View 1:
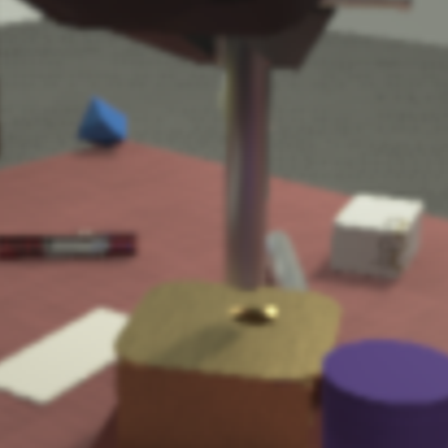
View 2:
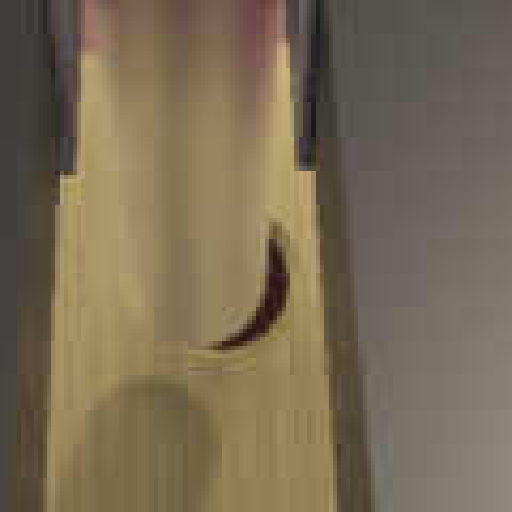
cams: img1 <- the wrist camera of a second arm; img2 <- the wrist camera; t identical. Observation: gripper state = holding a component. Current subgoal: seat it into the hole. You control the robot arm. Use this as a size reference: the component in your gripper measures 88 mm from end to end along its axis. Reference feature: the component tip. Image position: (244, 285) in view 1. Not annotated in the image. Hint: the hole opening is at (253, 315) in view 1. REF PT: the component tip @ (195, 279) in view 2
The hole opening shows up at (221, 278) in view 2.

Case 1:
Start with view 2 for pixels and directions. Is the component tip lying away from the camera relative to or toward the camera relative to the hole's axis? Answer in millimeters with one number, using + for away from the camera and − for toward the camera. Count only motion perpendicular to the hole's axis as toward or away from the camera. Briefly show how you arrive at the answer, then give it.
View 2: tip at (195, 279), hole at (221, 278)
View 1: tip at (244, 285), hole at (253, 315)
Let g be the gap along the axis, d the offset away from view 2's camera, and s the offset to the right in view 2
s ≈ -2.3 mm
In view 2 it looks -0.2 mm out along the axis: 0.29 g + 0.96 d + 0.02 s = -0.2
In view 1 it looks 8.1 mm out along the axis: 0.92 g + 0.39 d - 0.08 s = 8.1
Solving: g = 9.9 mm, d = -3.2 mm
So: -3.2
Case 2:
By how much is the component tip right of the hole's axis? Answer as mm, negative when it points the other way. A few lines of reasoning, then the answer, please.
Tip at (195, 279), hole at (221, 278)
Gap along the axis ≈ 10.0 mm
Pushed straight in, it lands at (195, 314)
Its miss has a component of 26.1 px left
Scale that way ≈ 11.11 px/mm
Offset = 26.1 / 11.11 = 2.3 mm
So: -2.3
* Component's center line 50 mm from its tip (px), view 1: (248, 110)
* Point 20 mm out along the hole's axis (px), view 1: (256, 249)
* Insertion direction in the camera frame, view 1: [0.00, 0.93, 0.36]
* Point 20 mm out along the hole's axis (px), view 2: (224, 203)
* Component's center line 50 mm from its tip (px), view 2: (187, 45)
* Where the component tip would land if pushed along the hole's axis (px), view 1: (243, 318)
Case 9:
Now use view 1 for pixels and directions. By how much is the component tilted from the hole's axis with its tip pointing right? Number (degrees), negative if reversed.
0
